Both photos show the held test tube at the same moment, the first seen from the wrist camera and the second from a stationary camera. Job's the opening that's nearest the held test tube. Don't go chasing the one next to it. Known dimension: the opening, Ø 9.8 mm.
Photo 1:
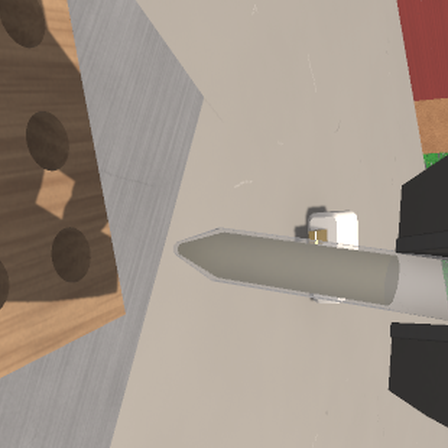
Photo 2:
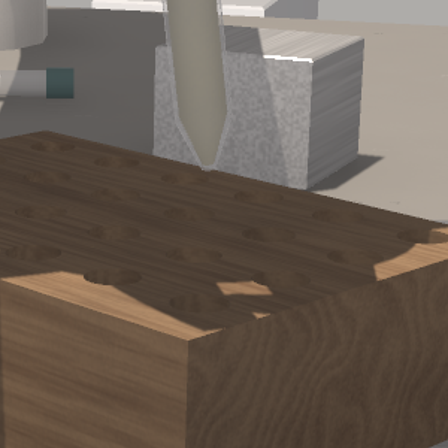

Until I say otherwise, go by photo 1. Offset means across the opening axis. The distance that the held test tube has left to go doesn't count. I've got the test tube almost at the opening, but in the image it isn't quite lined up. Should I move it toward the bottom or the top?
bottom
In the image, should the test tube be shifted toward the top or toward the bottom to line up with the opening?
Toward the bottom
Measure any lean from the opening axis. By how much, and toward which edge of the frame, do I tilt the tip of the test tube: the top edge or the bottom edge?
8° toward the bottom edge
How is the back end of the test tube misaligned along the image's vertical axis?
Tilted down
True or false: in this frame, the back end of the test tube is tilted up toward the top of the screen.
False
